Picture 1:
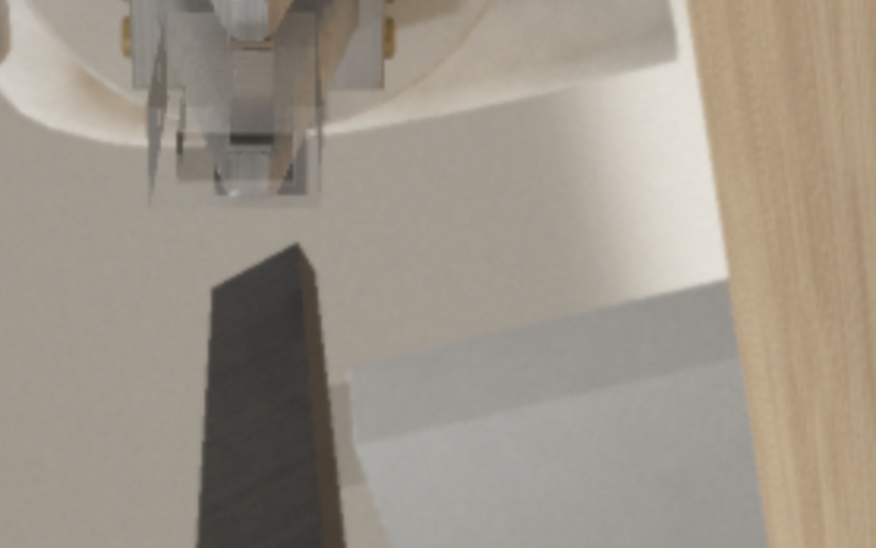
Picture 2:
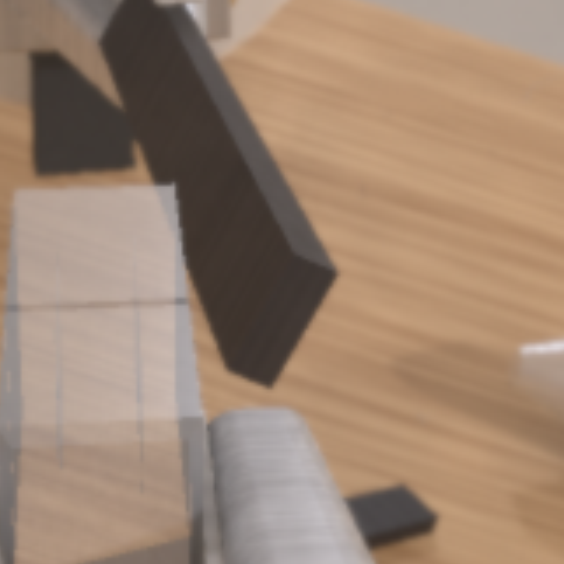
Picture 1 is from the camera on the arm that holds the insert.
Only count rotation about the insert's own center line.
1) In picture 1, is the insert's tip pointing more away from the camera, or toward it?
Away

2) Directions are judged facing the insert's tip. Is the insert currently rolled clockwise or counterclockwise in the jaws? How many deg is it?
29° clockwise

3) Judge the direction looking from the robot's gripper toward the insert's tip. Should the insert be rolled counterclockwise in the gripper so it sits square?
No
